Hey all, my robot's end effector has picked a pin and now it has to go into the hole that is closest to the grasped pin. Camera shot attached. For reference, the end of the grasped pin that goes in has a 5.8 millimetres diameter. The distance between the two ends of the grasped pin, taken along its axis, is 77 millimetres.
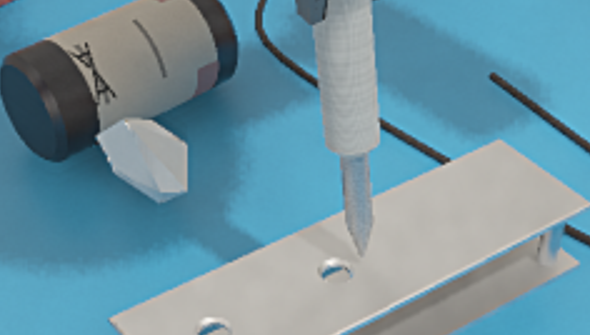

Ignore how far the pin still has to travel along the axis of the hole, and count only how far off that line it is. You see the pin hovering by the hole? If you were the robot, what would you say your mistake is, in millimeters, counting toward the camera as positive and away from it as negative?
-2.4 mm
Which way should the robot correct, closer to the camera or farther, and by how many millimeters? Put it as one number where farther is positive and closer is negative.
-2.4 mm
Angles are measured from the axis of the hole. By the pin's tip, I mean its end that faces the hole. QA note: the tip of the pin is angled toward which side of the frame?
Right
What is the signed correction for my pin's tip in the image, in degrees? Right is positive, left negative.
-6°
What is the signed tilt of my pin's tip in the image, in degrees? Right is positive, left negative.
6°
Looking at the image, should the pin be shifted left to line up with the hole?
Yes
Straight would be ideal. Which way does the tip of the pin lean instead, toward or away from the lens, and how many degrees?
Toward the lens, 7°
